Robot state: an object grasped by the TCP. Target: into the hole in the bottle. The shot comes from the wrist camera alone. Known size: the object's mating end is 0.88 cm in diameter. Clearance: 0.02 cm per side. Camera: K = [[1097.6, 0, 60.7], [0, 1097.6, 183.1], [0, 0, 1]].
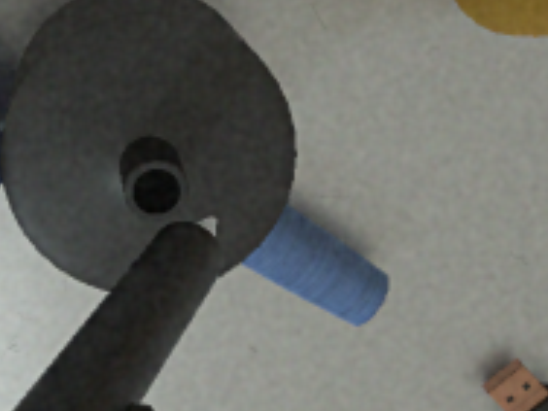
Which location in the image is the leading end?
(211, 220)
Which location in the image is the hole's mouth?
(156, 191)
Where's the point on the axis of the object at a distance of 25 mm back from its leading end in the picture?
(175, 271)
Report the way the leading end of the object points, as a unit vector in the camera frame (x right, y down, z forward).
[0.37, -0.32, 0.88]
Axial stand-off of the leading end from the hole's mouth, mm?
2.4 mm
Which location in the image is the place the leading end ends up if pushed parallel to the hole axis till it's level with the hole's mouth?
(210, 216)
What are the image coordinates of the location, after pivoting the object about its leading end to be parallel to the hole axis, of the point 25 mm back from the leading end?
(230, 269)
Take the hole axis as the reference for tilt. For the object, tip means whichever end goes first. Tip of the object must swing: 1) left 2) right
1
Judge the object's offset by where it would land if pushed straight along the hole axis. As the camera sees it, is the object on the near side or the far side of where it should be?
the far side
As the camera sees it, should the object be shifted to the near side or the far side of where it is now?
the near side
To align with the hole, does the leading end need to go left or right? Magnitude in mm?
8.3 mm left
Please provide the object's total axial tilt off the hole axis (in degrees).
21
